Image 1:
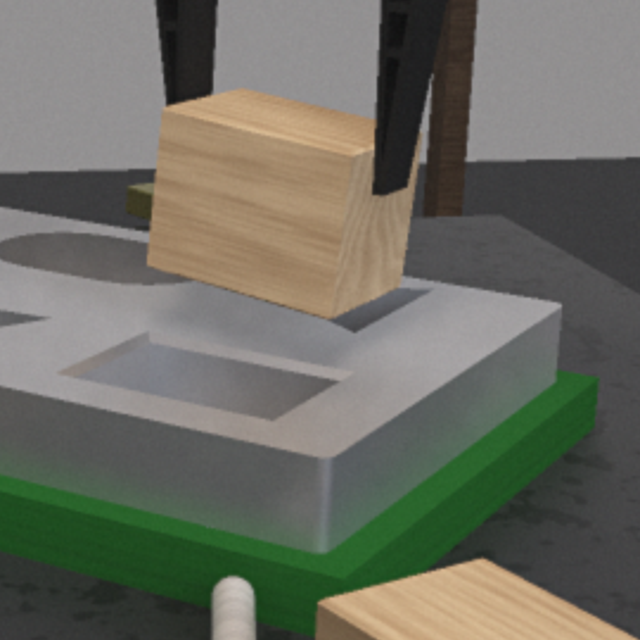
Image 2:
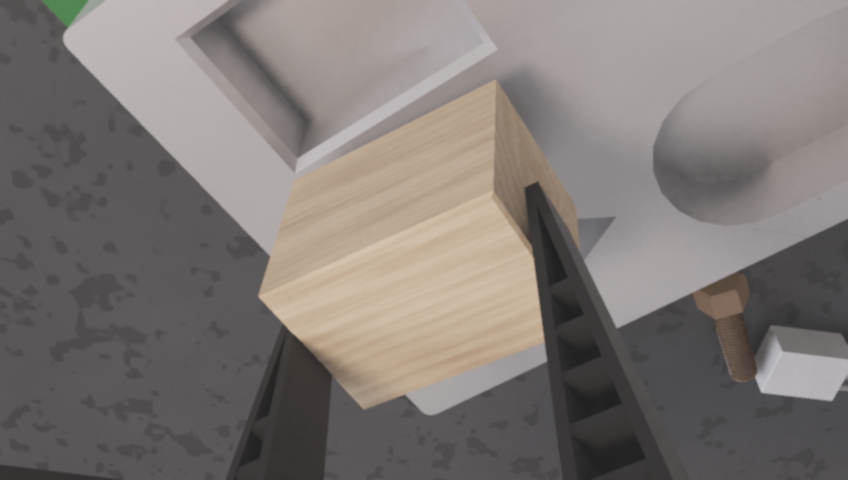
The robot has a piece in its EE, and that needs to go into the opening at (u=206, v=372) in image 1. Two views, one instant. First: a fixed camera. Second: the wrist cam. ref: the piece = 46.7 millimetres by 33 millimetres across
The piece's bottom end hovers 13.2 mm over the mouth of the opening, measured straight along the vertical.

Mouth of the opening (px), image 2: [336, 44]
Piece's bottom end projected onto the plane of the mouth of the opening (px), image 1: [271, 335]
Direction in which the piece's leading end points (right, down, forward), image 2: [0.07, -0.62, 0.78]

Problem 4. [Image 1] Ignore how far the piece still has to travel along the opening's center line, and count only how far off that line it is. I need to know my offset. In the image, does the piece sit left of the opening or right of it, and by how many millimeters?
Right of it, 13.8 mm

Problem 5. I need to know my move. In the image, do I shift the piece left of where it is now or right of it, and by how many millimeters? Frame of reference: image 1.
Left of it, 13.8 mm
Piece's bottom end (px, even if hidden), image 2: [434, 190]
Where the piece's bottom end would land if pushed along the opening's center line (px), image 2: [434, 157]
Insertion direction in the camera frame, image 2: [0.00, -0.59, 0.81]

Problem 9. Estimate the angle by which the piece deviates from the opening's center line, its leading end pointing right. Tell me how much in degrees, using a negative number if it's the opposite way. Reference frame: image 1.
-4

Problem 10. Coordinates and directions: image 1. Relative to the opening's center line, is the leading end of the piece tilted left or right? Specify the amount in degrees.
Left, 4 degrees
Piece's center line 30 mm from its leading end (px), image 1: [290, 147]

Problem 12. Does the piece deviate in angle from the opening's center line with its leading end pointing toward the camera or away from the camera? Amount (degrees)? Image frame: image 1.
Away, 2 degrees
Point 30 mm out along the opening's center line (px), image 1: [211, 234]

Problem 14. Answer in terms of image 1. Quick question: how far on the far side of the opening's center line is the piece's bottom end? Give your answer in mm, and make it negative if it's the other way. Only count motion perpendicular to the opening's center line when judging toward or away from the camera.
29.4

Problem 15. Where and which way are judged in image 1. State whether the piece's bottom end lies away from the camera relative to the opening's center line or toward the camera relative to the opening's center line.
Away

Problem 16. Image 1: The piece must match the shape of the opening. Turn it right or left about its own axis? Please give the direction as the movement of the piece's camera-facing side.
Right

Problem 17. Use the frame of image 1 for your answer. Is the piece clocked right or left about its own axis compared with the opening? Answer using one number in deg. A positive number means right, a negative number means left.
-3
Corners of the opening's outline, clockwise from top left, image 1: [67, 372], [150, 334], [343, 373], [268, 416]

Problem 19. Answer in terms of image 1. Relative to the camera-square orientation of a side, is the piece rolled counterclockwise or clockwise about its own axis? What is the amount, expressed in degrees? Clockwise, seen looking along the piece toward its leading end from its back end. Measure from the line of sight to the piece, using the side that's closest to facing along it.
Clockwise, 28 degrees
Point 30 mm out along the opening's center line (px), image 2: [323, 117]
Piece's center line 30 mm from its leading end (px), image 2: [424, 289]
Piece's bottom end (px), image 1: [273, 278]
